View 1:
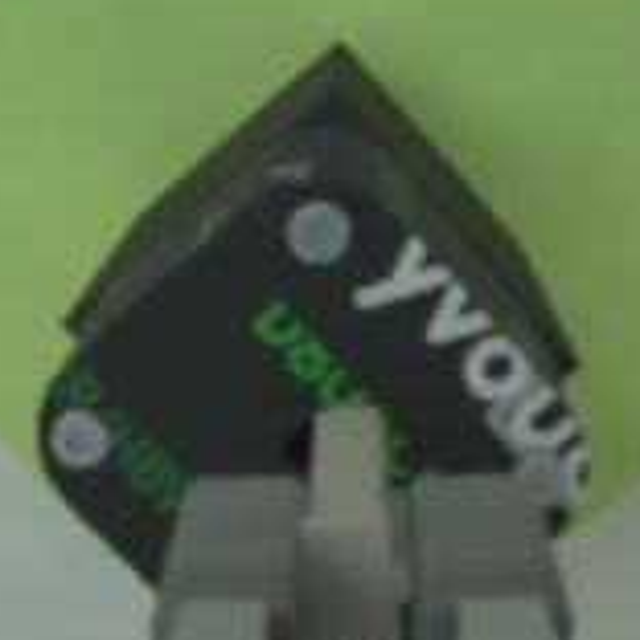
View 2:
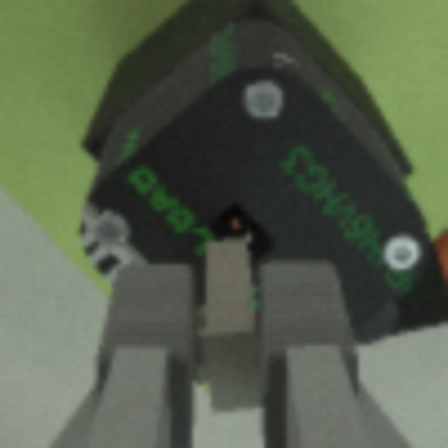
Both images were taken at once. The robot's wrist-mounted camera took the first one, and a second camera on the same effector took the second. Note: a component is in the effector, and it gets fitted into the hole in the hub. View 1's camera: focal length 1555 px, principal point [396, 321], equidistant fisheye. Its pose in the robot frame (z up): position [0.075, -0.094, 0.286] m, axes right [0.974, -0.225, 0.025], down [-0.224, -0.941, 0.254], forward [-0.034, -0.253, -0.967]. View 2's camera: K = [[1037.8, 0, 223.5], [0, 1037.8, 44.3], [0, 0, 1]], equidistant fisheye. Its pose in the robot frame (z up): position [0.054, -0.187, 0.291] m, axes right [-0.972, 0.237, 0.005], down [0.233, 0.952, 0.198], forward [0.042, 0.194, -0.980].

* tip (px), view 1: [353, 455]
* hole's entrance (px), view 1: [334, 464]
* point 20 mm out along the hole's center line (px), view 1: [330, 559]
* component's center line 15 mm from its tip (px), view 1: [353, 524]
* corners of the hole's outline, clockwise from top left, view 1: [277, 448], [325, 408], [391, 479], [343, 518]
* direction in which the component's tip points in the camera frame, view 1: [-0.02, -0.25, 0.97]
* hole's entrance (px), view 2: [241, 235]
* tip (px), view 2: [230, 268]
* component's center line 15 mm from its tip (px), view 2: [231, 321]
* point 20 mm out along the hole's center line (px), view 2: [245, 300]
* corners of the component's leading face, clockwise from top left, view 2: [206, 242], [245, 237], [253, 293], [214, 298]
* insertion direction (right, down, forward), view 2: [0.00, -0.20, 0.98]
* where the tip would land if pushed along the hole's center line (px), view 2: [229, 253]
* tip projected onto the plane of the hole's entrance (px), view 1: [353, 435]

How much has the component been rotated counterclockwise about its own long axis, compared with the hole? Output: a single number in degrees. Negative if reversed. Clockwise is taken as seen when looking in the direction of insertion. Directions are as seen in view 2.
-34

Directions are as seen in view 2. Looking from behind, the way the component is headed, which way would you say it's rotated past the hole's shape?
Clockwise.

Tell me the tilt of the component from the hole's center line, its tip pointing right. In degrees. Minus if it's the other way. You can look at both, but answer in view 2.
0

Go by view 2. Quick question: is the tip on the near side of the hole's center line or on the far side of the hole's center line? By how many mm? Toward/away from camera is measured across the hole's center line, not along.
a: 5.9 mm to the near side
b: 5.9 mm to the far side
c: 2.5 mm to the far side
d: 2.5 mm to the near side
c

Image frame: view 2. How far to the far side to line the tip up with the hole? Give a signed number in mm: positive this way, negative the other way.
-2.5

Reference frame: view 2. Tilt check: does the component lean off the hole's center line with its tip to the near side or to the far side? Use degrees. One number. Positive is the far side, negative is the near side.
0

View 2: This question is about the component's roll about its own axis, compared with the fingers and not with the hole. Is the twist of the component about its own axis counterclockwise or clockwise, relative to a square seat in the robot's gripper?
counterclockwise

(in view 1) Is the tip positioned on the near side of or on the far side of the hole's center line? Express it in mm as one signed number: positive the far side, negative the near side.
-2.6

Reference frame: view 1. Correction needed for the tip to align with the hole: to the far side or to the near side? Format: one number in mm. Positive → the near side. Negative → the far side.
-2.6
